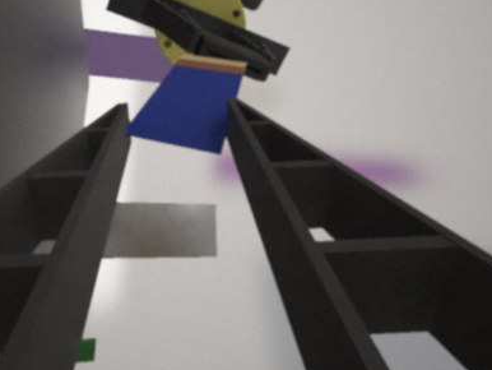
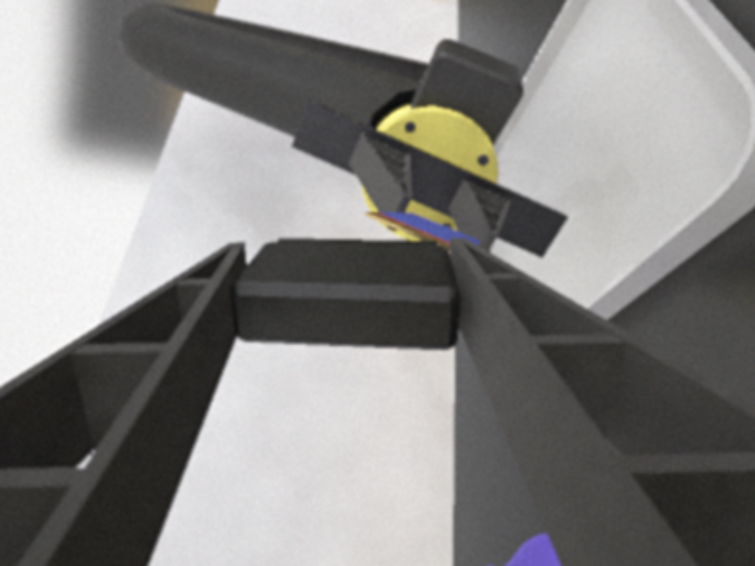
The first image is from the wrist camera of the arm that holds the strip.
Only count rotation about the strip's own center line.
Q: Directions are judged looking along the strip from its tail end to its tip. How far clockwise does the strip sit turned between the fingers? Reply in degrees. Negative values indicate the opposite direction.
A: 3
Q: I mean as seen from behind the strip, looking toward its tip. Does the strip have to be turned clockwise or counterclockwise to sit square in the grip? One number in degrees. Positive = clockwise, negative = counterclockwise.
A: -3
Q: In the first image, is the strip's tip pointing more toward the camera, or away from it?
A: Away
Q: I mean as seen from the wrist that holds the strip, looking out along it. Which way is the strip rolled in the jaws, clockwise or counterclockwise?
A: Clockwise
